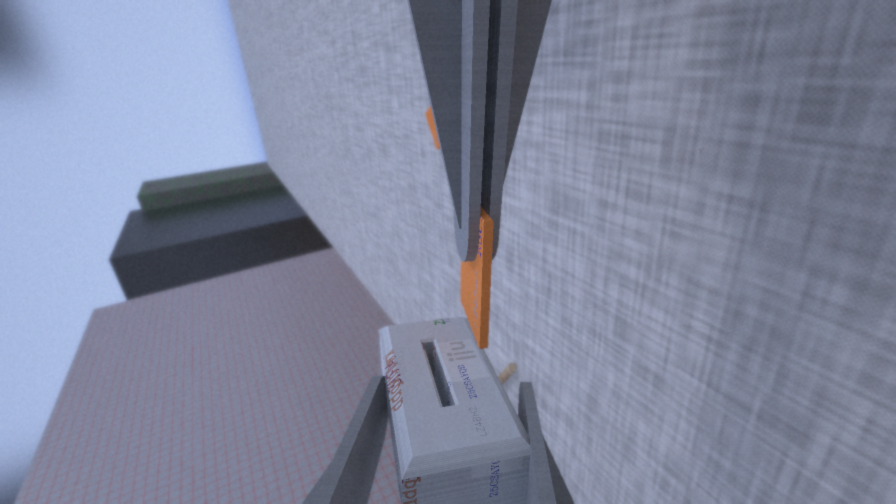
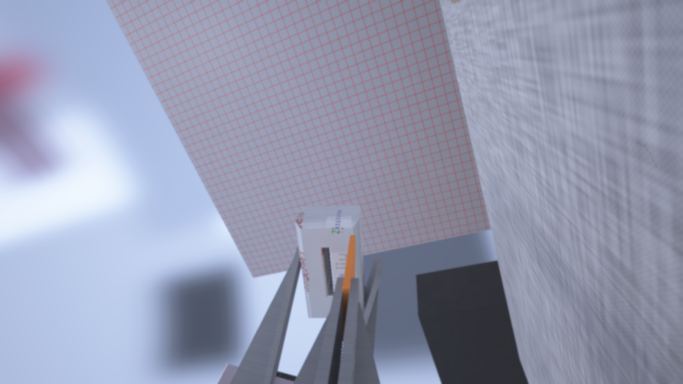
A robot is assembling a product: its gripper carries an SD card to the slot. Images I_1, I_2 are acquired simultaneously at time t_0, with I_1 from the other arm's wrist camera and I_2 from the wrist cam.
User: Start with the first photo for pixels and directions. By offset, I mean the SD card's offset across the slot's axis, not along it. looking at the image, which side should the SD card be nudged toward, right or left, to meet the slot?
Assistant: left
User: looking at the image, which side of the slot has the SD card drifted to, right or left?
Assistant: right
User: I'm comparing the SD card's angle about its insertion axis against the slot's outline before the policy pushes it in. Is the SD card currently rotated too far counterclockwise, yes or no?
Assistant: No.
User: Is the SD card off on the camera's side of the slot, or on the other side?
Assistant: the other side
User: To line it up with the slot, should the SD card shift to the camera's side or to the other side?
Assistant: the camera's side
